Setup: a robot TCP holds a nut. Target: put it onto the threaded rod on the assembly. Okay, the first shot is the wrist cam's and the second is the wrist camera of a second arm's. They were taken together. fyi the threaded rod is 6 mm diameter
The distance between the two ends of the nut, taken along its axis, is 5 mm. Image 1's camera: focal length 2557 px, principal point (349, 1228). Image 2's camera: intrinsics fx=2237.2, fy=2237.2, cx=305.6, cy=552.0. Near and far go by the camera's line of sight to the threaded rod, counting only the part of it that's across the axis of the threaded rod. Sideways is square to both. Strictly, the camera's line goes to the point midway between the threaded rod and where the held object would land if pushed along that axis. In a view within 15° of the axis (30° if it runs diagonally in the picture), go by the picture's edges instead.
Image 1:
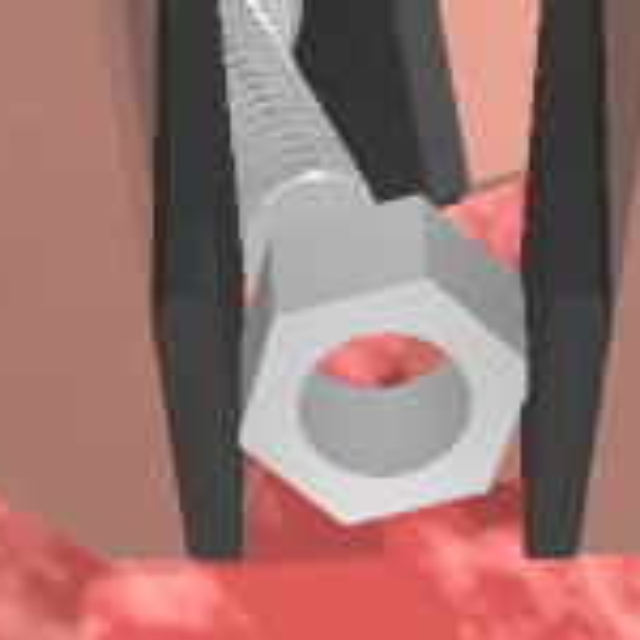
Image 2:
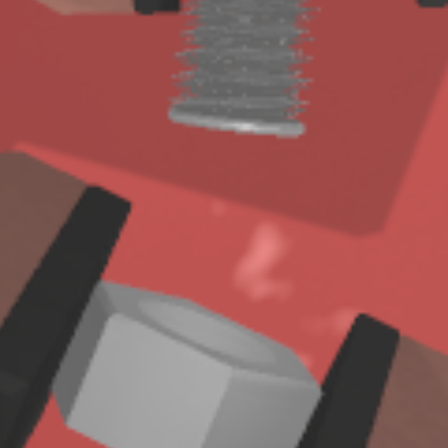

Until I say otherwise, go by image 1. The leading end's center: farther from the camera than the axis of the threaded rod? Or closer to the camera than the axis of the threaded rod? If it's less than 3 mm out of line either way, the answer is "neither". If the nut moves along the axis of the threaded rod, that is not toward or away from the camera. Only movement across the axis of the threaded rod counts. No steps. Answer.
neither
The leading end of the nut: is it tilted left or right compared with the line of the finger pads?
Left
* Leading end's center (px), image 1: (377, 318)
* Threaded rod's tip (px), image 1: (312, 242)
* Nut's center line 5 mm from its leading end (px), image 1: (384, 405)
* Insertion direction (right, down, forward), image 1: [-0.32, -0.77, 0.55]
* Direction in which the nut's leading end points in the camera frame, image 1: [-0.04, -0.83, 0.56]
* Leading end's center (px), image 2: (208, 331)
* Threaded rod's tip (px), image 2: (235, 127)
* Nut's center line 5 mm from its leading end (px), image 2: (163, 438)
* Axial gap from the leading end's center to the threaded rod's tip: 8.4 mm
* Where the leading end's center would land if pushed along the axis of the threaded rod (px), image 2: (229, 129)
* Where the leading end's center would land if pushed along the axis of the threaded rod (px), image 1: (307, 196)
